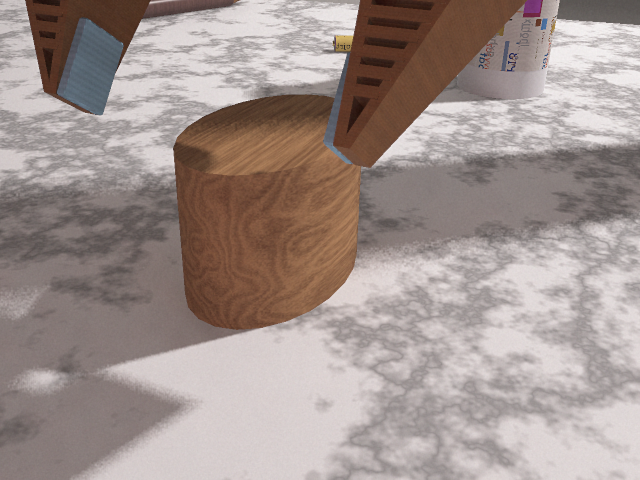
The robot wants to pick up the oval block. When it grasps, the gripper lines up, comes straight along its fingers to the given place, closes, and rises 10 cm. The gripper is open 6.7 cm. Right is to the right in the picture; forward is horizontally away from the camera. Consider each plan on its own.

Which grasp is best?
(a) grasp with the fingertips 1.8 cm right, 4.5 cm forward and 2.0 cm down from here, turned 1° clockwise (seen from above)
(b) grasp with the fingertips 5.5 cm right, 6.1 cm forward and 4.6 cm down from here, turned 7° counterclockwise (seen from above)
(a)

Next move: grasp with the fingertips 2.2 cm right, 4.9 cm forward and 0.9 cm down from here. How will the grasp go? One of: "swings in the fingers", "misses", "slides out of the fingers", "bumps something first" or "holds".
slides out of the fingers

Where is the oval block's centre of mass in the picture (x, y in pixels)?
[274, 200]
